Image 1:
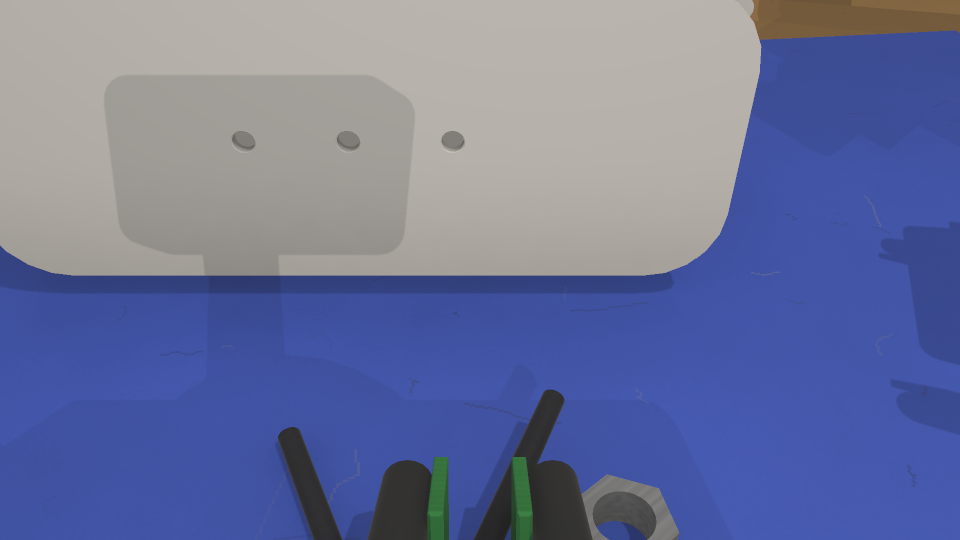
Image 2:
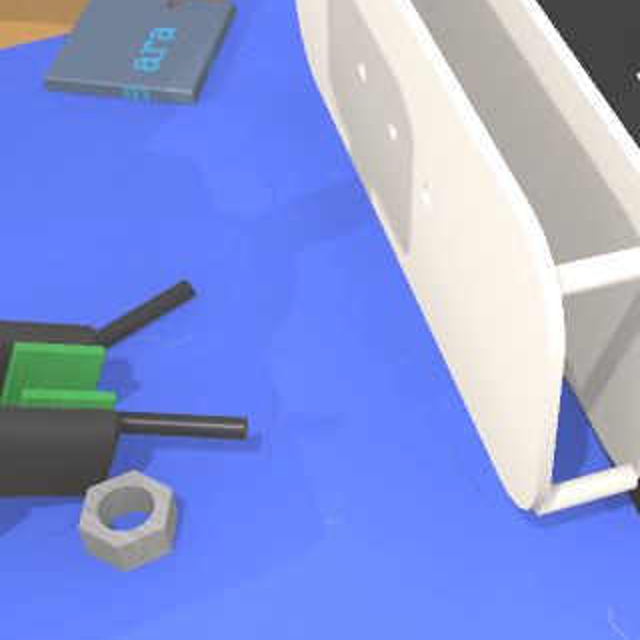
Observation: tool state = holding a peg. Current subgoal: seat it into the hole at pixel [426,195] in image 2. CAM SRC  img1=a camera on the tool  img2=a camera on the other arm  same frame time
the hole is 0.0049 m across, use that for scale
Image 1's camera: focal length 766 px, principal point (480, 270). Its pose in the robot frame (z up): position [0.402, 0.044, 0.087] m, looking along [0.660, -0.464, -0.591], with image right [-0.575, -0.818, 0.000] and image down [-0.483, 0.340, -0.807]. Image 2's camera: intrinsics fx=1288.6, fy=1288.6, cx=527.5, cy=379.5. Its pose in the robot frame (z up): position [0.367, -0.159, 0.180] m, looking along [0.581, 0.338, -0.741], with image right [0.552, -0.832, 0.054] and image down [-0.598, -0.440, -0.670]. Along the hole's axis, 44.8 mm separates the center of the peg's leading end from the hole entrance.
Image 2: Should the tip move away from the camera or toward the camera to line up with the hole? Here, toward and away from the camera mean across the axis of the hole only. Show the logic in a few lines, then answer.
Image 2: tip at (245, 428), hole at (426, 195)
Image 1: tip at (553, 398), hole at (452, 142)
Let g be the gap along the axis, d the offset away from image 2's camera, and s the offset downward in image 2
s ≈ 37.4 mm
In image 2 it looks 45.1 mm out along the axis: 0.97 g + 0.24 d - 0.02 s = 45.1
In image 1 it looks 22.7 mm across the axis (right is positive): -0.64 d + 0.77 s = 22.7
Solving: g = 44.9 mm, d = 9.5 mm
Answer: toward
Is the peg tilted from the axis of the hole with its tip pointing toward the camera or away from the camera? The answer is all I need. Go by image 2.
toward
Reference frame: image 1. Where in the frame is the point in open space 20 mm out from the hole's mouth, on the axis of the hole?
(449, 188)
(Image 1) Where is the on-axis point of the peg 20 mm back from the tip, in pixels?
(518, 474)
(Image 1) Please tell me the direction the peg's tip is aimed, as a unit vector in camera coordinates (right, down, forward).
[0.37, -0.54, 0.76]
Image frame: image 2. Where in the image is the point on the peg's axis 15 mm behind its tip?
(170, 424)
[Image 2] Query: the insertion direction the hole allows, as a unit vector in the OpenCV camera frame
[0.93, -0.24, 0.28]
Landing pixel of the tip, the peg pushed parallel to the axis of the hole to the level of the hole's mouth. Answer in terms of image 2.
(457, 376)
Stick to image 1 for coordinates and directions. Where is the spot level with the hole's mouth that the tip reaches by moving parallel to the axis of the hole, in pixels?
(539, 264)
